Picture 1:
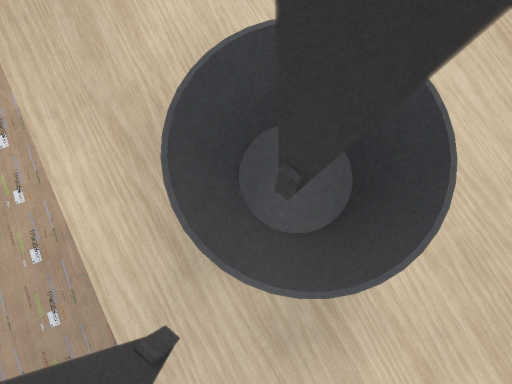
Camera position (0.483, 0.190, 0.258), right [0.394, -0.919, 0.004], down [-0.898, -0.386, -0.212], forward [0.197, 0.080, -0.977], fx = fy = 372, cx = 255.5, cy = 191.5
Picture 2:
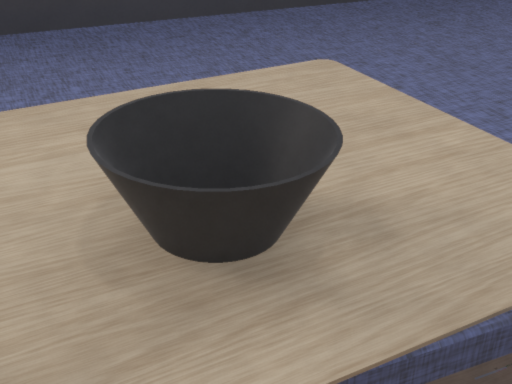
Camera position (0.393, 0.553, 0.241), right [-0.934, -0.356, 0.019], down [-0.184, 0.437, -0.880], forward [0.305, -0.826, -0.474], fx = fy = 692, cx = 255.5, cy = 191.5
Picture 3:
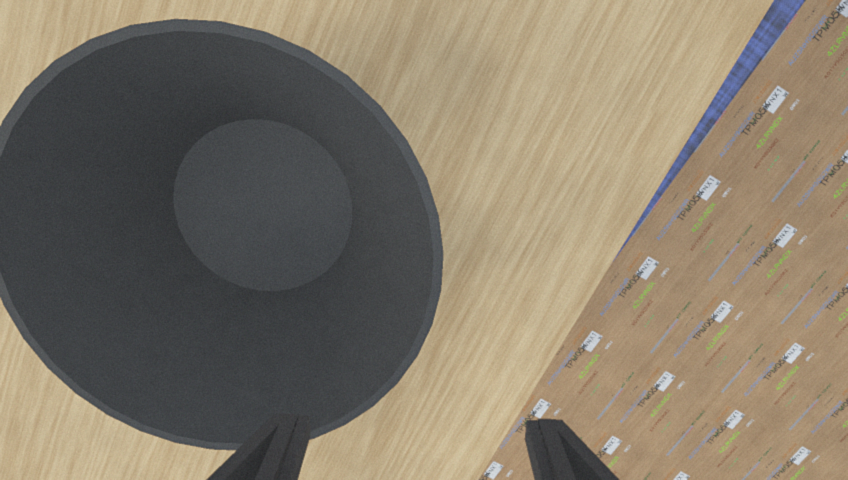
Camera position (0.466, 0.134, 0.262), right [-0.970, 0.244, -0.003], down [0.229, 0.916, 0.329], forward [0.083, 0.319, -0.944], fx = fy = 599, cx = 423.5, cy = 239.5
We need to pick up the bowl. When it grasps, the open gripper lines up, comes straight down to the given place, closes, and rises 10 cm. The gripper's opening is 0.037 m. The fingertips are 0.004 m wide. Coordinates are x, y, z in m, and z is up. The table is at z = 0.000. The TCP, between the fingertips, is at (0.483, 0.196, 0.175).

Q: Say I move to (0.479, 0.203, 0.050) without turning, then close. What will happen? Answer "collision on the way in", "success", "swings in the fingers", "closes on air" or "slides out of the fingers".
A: swings in the fingers

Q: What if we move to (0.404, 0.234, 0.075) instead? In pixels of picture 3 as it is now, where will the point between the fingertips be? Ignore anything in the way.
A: (675, 287)

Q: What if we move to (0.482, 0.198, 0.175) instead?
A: (427, 435)

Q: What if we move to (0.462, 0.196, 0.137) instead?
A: (508, 304)

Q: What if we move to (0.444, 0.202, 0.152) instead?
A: (609, 342)

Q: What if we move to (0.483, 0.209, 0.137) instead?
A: (433, 371)

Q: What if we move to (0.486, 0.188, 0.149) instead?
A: (397, 322)
